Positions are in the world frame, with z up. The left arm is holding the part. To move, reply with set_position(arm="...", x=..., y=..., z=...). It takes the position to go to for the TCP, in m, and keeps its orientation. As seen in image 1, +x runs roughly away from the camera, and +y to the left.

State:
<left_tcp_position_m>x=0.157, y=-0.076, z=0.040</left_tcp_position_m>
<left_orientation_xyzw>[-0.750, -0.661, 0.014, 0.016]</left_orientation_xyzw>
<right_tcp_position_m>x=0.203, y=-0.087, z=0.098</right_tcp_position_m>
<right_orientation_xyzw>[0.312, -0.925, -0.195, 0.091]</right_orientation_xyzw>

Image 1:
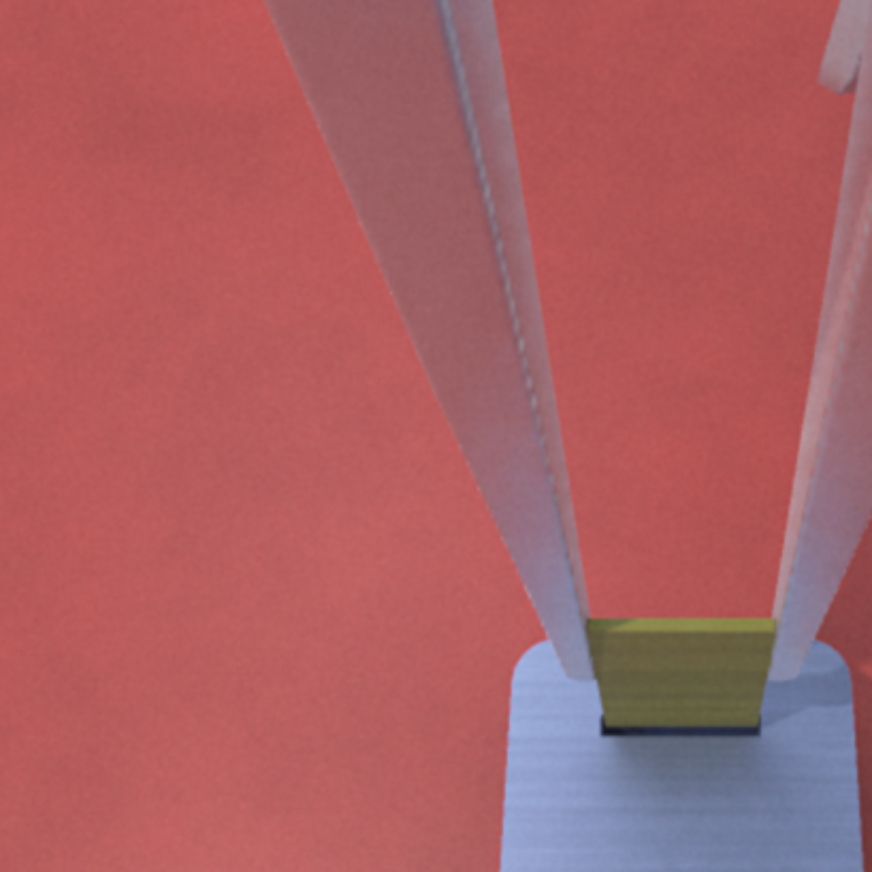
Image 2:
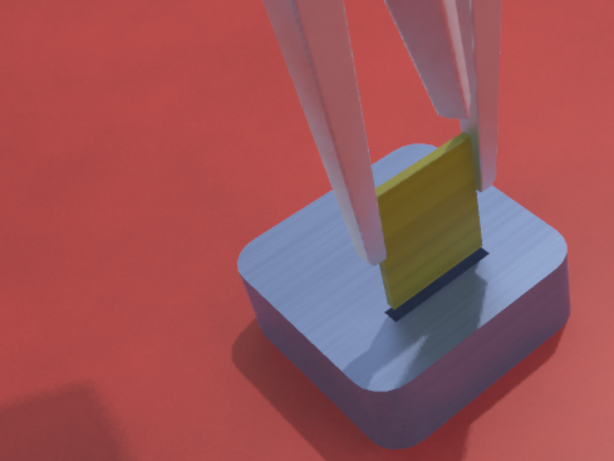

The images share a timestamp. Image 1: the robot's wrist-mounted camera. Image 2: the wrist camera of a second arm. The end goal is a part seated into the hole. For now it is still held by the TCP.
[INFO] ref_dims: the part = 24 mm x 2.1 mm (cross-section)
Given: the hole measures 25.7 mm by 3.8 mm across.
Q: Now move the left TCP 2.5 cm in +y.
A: set_position(arm="left", x=0.157, y=-0.051, z=0.040)

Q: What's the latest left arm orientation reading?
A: [-0.750, -0.661, 0.014, 0.016]
